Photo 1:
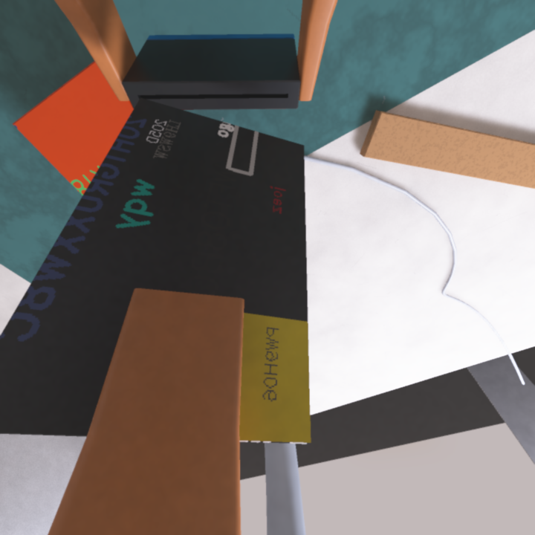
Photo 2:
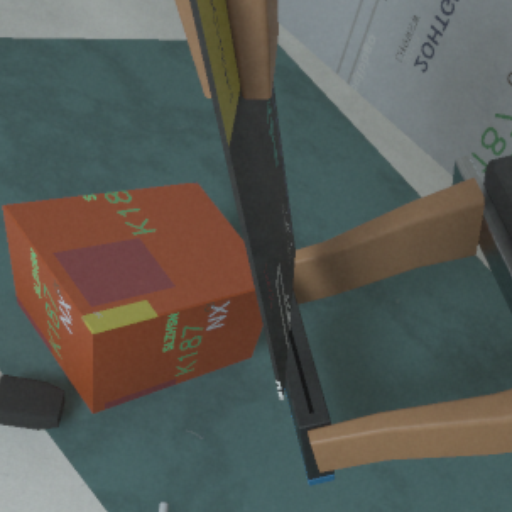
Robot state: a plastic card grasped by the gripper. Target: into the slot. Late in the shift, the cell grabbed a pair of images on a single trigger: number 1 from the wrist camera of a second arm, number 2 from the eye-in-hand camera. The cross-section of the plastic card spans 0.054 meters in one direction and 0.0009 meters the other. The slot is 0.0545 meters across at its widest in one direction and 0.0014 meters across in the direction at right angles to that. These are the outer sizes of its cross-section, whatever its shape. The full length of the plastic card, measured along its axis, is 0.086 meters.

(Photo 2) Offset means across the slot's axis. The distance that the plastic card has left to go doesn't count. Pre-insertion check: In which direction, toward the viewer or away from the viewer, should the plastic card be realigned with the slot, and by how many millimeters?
Away from the viewer, 6.5 mm
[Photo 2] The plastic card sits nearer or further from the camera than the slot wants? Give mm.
Nearer, 6.5 mm.
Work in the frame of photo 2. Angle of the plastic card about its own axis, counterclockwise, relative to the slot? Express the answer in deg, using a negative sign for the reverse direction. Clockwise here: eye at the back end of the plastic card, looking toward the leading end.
-15
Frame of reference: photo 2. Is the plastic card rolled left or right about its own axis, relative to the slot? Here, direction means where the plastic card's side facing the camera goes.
Left
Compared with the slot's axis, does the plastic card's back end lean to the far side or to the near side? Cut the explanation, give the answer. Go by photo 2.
Far side
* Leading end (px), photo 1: (227, 123)
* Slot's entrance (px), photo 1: (213, 96)
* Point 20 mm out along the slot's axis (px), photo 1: (206, 129)
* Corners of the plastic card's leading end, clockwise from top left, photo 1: (145, 98), (300, 143), (299, 146), (145, 101)
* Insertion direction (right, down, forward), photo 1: [0.00, -0.87, 0.49]
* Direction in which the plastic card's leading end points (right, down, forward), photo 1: [0.06, -0.87, 0.48]
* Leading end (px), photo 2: (288, 319)
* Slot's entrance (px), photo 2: (291, 338)
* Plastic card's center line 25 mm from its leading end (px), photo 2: (275, 242)
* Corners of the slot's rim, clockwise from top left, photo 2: (272, 276), (276, 275), (313, 409), (308, 410)
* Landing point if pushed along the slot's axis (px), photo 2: (294, 355)
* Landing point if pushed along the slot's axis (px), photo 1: (231, 98)
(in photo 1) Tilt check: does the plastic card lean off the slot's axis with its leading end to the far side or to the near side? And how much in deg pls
Near side, 1 degree
